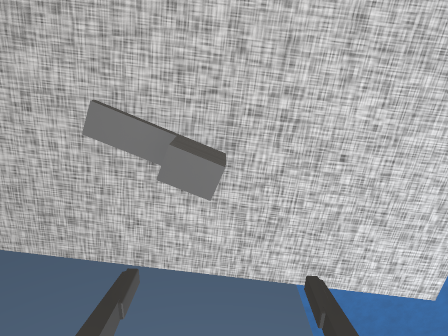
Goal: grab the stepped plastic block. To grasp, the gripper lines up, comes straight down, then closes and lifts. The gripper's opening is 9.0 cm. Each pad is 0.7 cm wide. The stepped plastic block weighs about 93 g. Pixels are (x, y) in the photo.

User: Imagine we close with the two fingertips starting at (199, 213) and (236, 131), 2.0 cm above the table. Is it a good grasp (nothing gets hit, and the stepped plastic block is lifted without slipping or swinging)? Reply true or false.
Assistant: true
